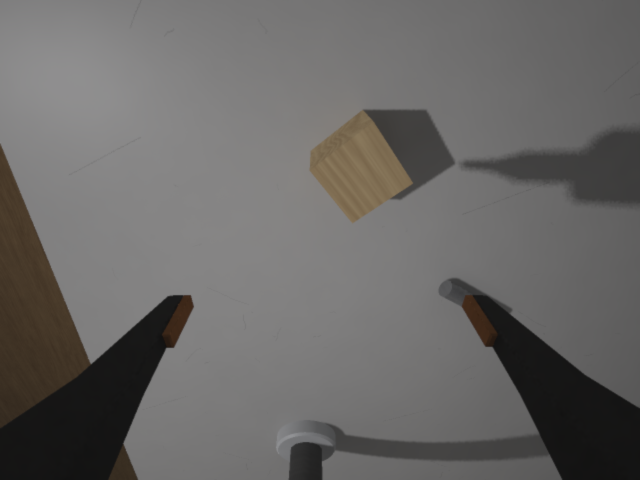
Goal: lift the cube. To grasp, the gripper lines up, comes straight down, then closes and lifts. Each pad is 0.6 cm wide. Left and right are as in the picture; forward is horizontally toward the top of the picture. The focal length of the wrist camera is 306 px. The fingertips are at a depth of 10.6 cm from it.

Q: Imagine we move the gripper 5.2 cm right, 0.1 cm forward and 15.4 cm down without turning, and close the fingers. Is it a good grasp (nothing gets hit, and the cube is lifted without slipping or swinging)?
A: No

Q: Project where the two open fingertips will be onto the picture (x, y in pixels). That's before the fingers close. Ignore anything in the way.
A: (327, 163) and (447, 164)

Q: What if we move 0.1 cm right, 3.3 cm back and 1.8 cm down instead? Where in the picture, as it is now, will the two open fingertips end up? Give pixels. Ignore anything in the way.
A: (223, 329) and (430, 328)

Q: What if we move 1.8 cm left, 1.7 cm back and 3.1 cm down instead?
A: (185, 282) and (388, 283)

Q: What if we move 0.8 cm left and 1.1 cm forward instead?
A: (161, 274) and (447, 274)

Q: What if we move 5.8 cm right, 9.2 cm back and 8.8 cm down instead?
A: (337, 313) and (461, 312)

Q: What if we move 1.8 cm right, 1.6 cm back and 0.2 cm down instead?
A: (251, 328) and (497, 327)

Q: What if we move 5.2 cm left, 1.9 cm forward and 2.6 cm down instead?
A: (68, 216) and (313, 218)

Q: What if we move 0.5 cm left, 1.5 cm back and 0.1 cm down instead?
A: (187, 329) and (439, 329)

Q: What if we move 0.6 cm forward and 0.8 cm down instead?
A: (196, 272) and (457, 273)
